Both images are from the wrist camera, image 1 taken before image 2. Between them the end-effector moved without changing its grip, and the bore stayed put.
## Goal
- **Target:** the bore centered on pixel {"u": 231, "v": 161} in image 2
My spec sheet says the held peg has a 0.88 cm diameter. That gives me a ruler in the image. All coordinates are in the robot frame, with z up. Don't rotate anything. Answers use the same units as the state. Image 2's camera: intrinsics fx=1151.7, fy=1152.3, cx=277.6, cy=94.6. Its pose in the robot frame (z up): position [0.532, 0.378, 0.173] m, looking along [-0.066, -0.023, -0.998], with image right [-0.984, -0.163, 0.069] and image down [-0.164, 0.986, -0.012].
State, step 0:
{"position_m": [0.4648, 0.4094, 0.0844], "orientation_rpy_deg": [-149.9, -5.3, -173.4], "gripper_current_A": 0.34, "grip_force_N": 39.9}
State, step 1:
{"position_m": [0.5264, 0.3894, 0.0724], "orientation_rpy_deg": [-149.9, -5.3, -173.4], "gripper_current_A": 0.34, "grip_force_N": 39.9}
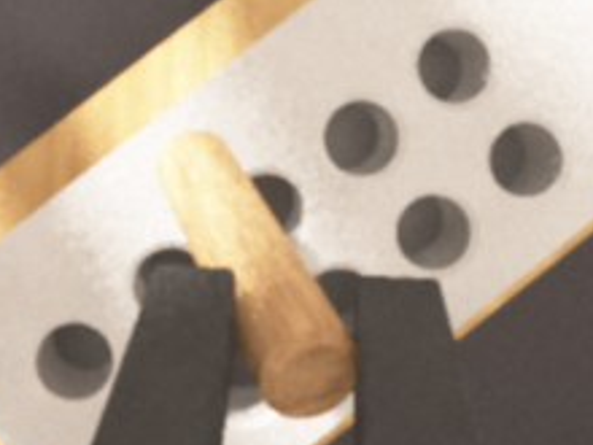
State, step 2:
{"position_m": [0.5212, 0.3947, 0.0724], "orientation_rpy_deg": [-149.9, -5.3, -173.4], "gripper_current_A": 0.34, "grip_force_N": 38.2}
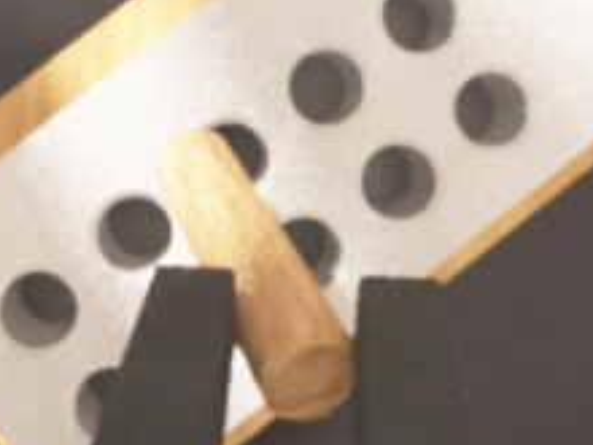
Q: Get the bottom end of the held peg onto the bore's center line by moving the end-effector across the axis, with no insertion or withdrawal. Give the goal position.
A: [0.5166, 0.3941, 0.0724]
